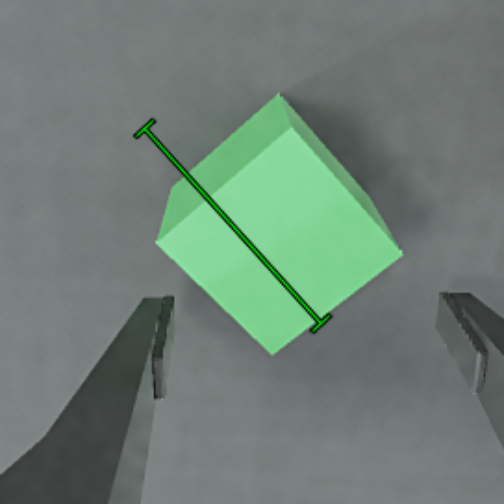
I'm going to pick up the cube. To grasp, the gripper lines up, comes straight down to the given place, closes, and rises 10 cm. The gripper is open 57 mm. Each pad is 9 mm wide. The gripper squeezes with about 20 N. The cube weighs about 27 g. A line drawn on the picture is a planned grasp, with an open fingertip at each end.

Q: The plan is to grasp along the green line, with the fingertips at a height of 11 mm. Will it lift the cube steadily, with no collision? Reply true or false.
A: true
